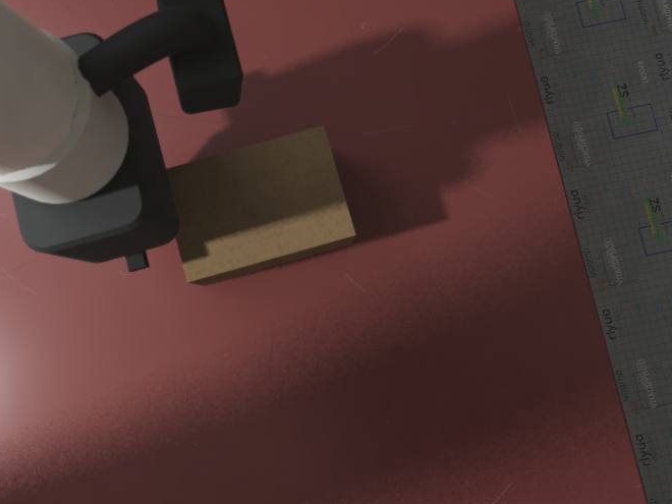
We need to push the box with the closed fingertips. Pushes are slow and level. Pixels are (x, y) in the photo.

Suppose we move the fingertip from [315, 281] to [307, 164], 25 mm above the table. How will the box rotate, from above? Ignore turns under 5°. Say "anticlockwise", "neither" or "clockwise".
anticlockwise
